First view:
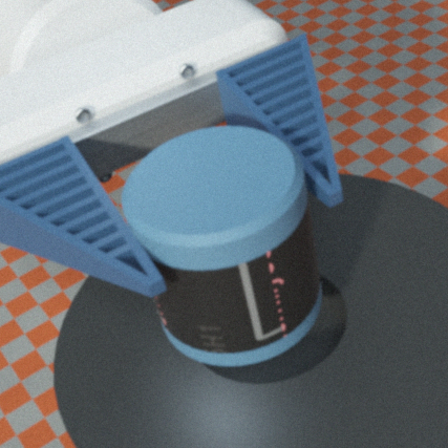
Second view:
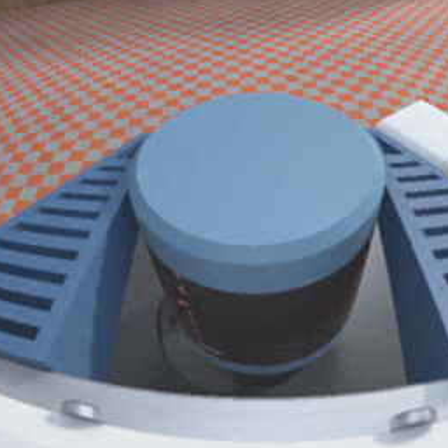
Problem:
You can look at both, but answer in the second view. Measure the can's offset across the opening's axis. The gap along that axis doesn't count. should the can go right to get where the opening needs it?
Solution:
no

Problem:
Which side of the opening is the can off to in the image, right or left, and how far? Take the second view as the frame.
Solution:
Right, 7.1 mm

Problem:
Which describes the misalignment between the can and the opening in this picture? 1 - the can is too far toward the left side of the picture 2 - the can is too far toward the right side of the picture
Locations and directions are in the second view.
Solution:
2
